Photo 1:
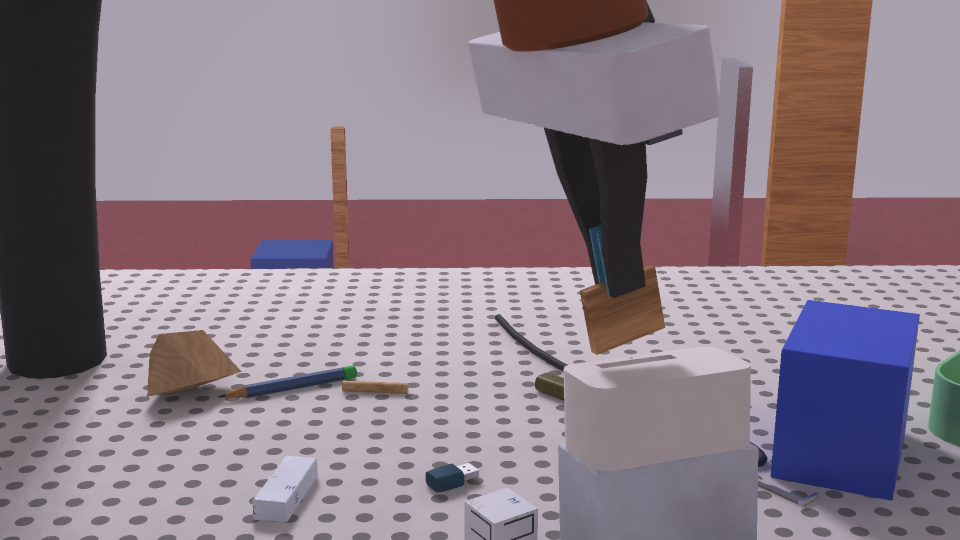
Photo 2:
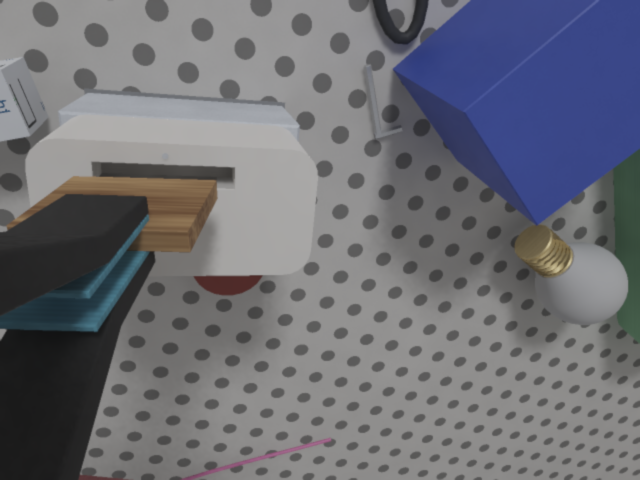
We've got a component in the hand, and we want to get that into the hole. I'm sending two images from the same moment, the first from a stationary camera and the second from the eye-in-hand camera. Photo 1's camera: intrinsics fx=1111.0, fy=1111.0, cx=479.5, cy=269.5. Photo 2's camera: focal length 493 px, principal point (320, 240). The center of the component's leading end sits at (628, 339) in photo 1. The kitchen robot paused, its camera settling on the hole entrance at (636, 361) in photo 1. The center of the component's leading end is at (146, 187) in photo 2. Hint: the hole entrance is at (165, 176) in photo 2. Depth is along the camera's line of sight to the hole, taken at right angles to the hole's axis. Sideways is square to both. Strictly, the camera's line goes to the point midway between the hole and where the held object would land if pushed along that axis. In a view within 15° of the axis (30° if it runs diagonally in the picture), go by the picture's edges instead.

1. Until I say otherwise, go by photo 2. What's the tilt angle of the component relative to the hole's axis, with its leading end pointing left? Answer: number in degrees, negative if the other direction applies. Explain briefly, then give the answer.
Leading end at (146, 187)
10 mm back along its center line: (135, 199)
If it were straight, that would be at (142, 197)
The difference has a component of 6.6 px left
At about 3.69 px/mm, that's 6.6 / 3.69 = 1.8 mm
Its rear end leans asin(1.8 / 10) = 10° that way, so its leading end points right
Answer: -10
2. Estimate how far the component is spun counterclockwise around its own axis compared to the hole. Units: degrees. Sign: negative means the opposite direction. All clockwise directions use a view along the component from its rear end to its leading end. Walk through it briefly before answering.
Across its leading end, its midline runs from (75, 184) to (217, 189)
Matched to the hole, that would run from (74, 180) to (217, 194)
So it's rolled about 4° counterclockwise
Answer: 4
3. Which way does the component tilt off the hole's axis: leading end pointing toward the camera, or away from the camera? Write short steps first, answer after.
Leading end at (146, 187)
10 mm back along its center line: (135, 199)
If it were straight, that would be at (142, 197)
The difference has a component of 4.2 px away from the camera
At about 3.25 px/mm, that's 4.2 / 3.25 = 1.3 mm
Its rear end leans asin(1.3 / 10) = 7° that way, so its leading end points toward the camera
Answer: Toward
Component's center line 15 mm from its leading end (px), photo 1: (624, 314)
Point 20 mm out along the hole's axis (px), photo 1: (636, 325)
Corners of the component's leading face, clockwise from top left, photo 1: (591, 352), (659, 325), (665, 327), (596, 355)
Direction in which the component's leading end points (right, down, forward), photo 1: [0.20, 0.92, 0.33]
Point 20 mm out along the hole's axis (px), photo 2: (161, 195)
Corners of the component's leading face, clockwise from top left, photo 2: (73, 175), (216, 180), (217, 198), (77, 193)
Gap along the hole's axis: 12.6 mm
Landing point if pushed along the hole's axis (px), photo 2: (150, 175)
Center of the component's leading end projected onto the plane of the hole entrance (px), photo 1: (628, 362)
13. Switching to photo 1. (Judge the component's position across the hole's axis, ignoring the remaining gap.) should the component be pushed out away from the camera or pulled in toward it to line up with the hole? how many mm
pushed out away from the camera, 2.2 mm
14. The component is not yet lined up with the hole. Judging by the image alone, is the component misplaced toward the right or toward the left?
Toward the left
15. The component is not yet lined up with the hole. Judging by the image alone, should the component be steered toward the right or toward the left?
Toward the right
